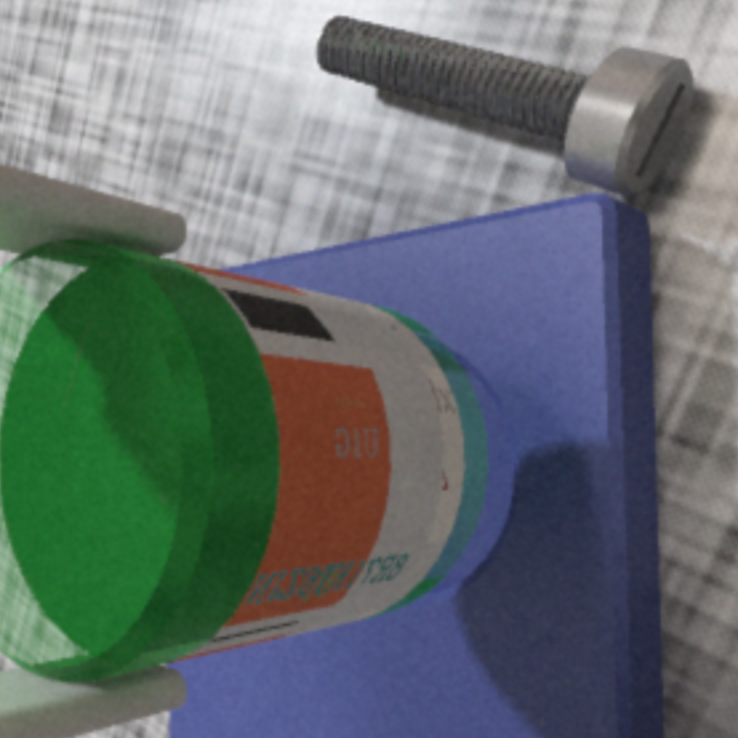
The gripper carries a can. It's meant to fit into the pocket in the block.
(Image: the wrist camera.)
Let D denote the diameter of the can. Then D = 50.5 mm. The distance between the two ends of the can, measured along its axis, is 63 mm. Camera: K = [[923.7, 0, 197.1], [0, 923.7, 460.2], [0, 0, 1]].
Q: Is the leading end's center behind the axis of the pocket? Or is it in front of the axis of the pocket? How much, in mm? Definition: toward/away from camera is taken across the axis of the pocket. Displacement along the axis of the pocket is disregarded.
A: In front, 14.1 mm
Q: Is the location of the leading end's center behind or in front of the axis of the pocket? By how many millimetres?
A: In front, 14.1 mm
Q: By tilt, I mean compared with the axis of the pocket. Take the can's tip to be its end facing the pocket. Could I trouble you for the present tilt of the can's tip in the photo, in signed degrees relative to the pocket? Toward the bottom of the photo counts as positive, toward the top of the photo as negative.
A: +3°
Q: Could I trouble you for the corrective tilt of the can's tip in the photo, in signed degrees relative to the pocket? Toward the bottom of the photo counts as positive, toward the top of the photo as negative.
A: -3°
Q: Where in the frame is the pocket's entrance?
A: (385, 471)
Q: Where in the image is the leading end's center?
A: (348, 460)
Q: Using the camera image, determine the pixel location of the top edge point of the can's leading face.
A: (338, 320)
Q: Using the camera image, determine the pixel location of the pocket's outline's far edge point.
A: (283, 480)
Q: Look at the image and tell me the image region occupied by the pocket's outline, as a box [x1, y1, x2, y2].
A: [282, 342, 508, 599]
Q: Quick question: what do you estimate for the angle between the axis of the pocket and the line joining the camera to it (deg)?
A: 31°
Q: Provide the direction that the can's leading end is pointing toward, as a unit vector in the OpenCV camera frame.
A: [0.68, 0.00, 0.73]
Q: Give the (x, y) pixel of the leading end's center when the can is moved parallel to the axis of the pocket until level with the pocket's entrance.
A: (448, 452)
